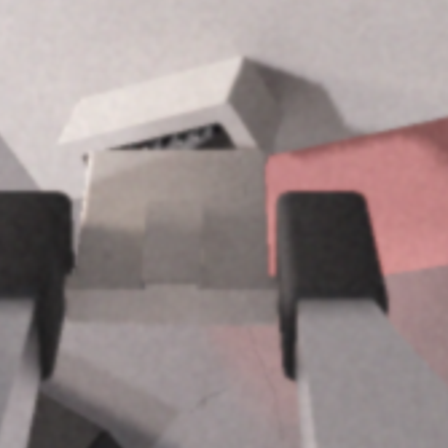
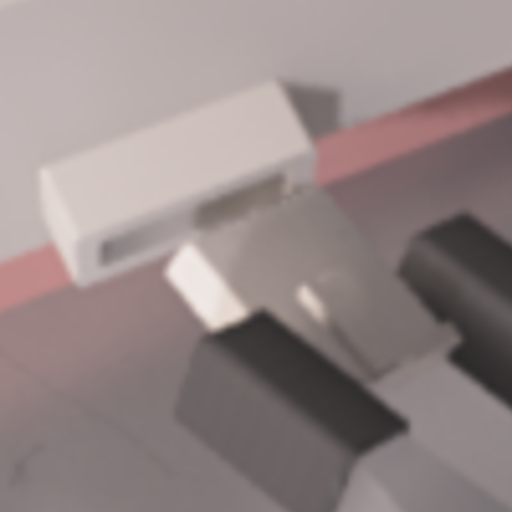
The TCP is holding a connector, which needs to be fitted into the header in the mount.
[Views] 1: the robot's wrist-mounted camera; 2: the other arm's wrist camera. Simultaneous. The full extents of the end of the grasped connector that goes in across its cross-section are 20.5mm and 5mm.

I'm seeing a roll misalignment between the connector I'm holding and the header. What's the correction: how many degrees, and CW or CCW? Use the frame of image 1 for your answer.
29° CCW
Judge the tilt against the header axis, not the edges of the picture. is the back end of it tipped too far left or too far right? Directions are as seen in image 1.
right
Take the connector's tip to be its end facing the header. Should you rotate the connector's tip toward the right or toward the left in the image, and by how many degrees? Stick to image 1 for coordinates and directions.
Toward the right, 14°
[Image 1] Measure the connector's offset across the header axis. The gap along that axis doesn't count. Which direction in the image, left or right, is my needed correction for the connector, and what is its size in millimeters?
Left, 2.5 mm
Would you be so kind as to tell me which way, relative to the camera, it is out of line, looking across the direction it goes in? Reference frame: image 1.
Toward the camera
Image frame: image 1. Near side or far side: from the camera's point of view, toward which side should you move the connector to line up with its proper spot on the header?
Far side
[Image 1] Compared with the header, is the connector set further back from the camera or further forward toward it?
Further forward
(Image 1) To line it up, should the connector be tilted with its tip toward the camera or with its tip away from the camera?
Tilt it 6° with its tip toward the camera.
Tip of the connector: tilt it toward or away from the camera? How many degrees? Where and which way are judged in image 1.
Toward, 6°
